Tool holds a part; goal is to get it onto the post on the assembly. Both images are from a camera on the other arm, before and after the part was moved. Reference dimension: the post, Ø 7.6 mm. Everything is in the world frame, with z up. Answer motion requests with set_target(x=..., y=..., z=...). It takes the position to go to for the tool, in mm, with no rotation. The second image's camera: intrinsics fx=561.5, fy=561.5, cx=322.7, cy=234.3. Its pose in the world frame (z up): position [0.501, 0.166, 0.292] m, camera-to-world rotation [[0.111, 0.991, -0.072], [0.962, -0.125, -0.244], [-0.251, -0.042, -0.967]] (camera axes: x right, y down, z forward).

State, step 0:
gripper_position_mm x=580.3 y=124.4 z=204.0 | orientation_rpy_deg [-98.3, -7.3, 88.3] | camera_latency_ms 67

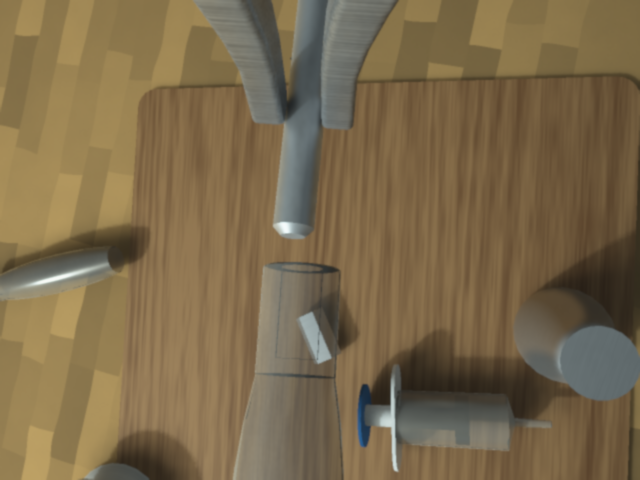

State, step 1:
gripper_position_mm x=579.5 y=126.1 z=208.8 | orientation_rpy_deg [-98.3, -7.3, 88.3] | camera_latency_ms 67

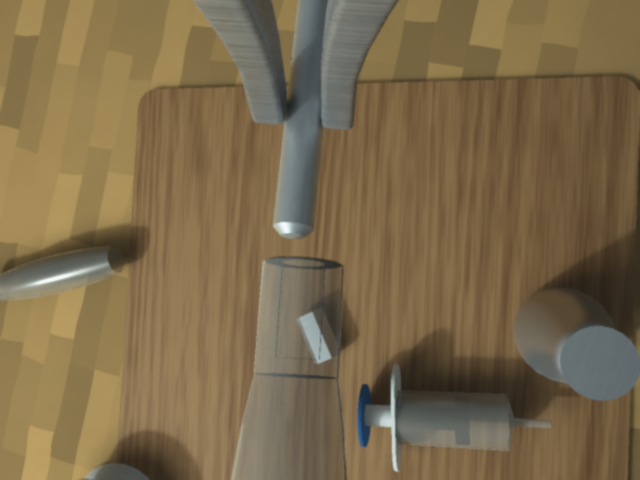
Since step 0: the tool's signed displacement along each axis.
x=-0.8 y=1.7 z=4.8
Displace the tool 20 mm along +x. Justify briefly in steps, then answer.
Now at x=579.5 y=126.1 z=208.8
Move by x=20.0 y=0.0 z=0.0
x: 579.5 + 20.0 = 599.5
y: 126.1 + 0.0 = 126.1
z: 208.8 + 0.0 = 208.8
So: set_target(x=599.5, y=126.1, z=208.8)
